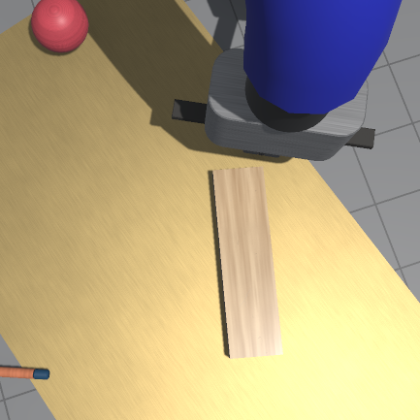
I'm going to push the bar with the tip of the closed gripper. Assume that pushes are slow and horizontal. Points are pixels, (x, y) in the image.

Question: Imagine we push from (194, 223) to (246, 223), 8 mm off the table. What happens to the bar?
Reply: It slides, and turns clockwise by about 25° (seen from above).
